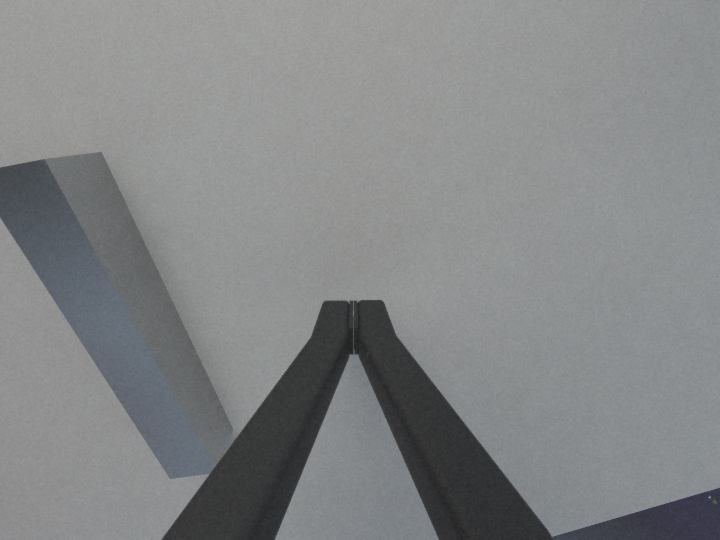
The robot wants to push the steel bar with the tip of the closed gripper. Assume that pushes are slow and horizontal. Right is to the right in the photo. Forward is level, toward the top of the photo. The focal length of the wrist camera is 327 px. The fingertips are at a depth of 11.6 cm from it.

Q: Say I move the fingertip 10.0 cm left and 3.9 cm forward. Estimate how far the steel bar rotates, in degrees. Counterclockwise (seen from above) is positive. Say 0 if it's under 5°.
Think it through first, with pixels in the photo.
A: The push goes from (353, 313) to (18, 207).
In the photo, it goes mostly left.
The center of mass is at (140, 338). Projected to the push's height, it's at (131, 348).
The push's line passes above the center of mass.
Pushing left, above the center of mass, turns it counterclockwise.
Answer: 21

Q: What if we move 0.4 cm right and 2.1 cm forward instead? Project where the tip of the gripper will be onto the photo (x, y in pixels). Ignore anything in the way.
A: (366, 259)

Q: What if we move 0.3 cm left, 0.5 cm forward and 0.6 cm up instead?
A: (344, 310)

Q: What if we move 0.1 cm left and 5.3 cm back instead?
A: (351, 419)

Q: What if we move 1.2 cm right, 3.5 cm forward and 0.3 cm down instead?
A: (390, 214)

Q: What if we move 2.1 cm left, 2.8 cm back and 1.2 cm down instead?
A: (304, 355)

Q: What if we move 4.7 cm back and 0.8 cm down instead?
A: (354, 395)
